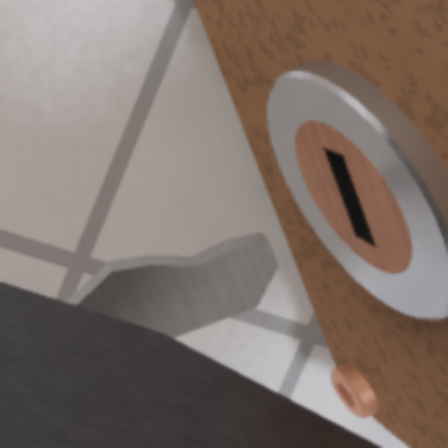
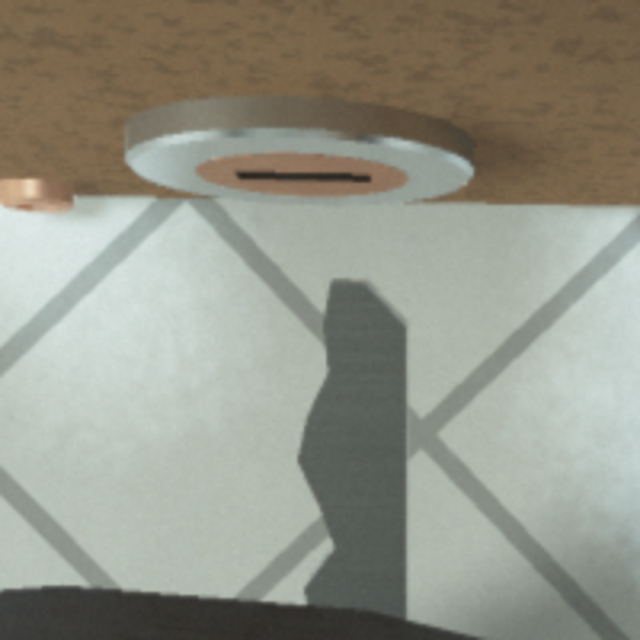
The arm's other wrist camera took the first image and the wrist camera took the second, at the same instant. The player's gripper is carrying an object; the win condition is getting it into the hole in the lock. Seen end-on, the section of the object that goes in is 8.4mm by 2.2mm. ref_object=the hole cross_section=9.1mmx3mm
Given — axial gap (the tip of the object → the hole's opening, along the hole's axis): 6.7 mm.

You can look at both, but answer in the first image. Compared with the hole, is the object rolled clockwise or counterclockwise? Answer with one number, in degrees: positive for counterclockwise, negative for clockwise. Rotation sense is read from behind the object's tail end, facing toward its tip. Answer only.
+3
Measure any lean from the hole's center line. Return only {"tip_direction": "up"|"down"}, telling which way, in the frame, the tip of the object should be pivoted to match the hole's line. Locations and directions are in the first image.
{"tip_direction": "up"}
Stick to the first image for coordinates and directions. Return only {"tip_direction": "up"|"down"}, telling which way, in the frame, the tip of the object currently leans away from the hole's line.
{"tip_direction": "down"}
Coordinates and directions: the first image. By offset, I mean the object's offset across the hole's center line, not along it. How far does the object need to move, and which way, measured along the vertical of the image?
0.6 mm toward the top
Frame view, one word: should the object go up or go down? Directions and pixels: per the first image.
up
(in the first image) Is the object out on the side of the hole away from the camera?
Yes
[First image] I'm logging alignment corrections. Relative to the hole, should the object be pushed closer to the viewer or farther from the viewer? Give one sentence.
It should be pushed closer to the viewer.
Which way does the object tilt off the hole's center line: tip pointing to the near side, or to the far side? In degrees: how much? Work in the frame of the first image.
near side, 13°
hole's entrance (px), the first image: (350, 197)
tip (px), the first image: (270, 248)
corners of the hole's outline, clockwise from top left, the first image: (322, 146), (344, 154), (377, 248), (355, 236)
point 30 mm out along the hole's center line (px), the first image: (34, 367)
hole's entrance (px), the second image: (303, 176)
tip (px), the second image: (349, 281)
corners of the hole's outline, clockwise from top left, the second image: (232, 170), (369, 173), (371, 181), (239, 179)
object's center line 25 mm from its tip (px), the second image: (353, 600)
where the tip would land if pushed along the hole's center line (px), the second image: (349, 187)
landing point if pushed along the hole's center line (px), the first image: (336, 213)
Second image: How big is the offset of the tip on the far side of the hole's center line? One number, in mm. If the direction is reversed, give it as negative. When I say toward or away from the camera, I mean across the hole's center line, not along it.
+3.3
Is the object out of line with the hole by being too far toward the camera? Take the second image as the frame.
No
